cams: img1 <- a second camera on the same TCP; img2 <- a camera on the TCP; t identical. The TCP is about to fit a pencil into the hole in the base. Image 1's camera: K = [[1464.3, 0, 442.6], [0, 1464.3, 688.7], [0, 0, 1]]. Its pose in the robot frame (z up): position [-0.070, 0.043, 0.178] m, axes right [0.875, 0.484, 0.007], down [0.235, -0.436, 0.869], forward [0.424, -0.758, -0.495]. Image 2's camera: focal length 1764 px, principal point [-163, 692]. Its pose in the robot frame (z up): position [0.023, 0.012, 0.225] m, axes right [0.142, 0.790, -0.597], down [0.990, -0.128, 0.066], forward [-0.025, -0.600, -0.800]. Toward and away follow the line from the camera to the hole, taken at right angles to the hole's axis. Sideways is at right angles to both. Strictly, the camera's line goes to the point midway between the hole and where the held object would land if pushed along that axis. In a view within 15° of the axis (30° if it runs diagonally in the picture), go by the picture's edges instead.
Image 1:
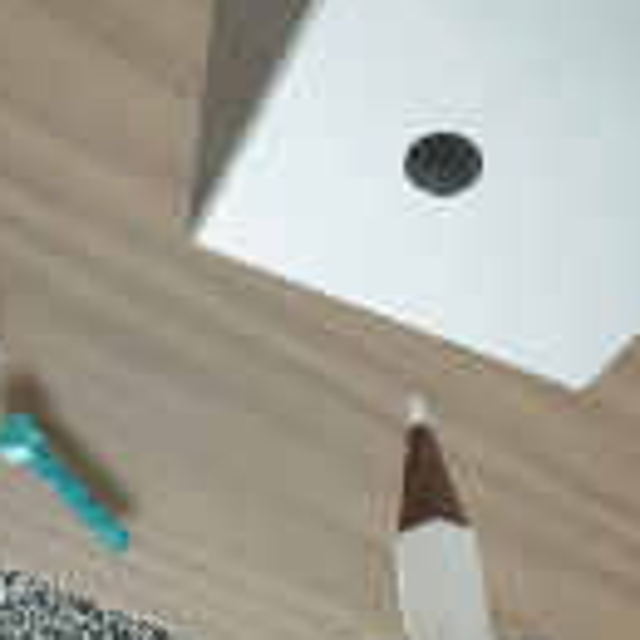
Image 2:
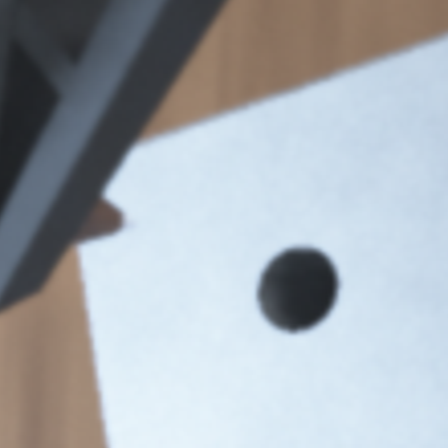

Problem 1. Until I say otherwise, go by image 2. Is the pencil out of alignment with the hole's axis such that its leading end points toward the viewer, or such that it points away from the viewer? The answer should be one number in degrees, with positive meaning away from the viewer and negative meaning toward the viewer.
+5
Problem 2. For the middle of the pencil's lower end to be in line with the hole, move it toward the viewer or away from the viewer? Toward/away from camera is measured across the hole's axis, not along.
Toward
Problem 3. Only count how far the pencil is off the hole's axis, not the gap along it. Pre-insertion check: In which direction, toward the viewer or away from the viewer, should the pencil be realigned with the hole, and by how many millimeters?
Toward the viewer, 3 mm
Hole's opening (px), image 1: [443, 164]
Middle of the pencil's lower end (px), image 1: [415, 395]
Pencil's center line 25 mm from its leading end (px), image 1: [443, 607]
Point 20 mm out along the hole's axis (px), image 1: [444, 299]
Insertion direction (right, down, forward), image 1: [-0.01, -0.87, 0.50]
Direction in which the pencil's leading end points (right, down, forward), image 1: [-0.11, -0.86, 0.49]
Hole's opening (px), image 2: [297, 289]
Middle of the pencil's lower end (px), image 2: [132, 224]
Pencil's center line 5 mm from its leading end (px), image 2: [109, 220]
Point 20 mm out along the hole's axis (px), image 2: [214, 264]
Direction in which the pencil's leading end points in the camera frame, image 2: [0.54, -0.15, 0.83]
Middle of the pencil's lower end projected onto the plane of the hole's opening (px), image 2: [278, 270]
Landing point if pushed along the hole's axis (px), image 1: [415, 167]
